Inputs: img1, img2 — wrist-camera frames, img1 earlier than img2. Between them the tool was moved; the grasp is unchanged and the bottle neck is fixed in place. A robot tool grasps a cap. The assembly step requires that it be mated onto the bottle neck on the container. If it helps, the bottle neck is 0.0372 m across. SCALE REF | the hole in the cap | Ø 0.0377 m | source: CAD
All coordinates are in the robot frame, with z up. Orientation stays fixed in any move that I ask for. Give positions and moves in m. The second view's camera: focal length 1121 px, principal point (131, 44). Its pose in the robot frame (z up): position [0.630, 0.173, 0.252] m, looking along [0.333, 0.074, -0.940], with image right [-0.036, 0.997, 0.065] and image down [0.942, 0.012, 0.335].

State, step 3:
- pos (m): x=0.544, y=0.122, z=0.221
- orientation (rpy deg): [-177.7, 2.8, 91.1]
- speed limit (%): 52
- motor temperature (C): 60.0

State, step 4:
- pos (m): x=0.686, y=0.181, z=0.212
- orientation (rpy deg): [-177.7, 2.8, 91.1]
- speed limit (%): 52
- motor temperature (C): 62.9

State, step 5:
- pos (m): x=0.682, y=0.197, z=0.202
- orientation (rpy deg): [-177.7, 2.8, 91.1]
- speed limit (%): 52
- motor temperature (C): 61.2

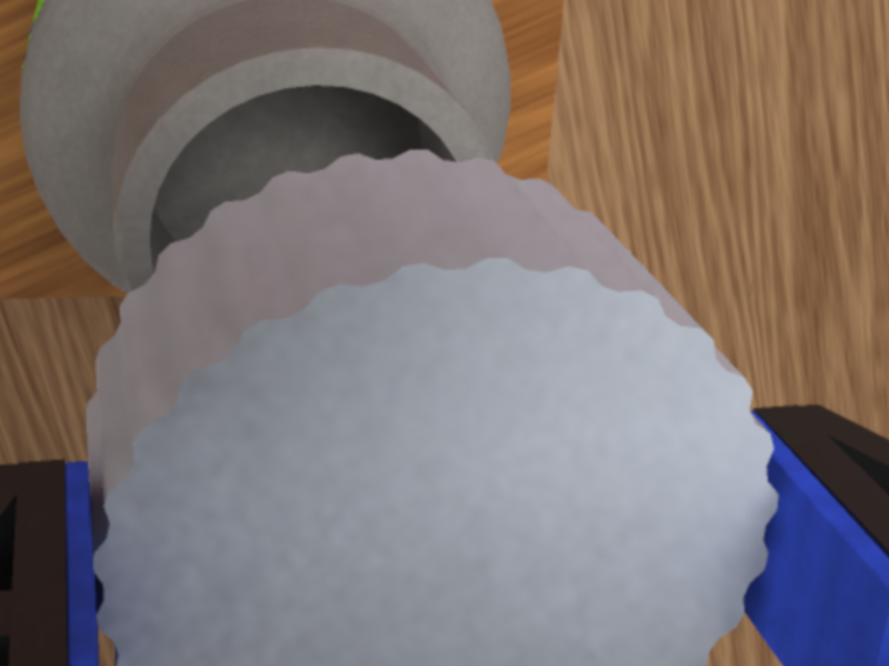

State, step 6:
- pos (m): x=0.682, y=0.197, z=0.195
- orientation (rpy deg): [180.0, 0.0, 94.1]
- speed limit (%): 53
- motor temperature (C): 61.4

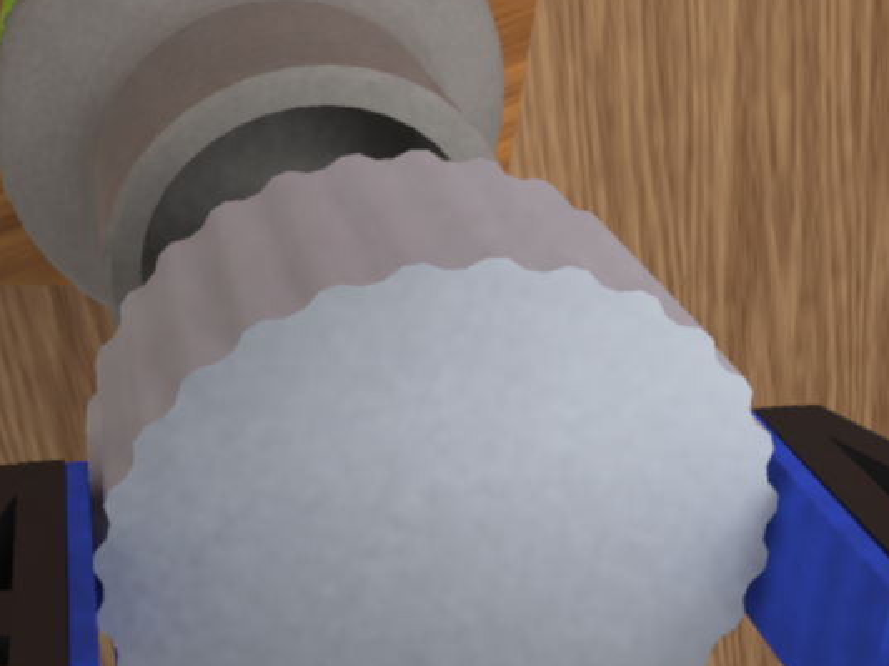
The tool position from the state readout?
x=0.682, y=0.197, z=0.195
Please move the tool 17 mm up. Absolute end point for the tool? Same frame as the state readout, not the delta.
x=0.682, y=0.197, z=0.212
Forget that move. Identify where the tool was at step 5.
x=0.682, y=0.197, z=0.202
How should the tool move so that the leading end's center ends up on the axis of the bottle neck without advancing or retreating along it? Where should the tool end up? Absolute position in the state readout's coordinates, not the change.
x=0.682, y=0.197, z=0.195
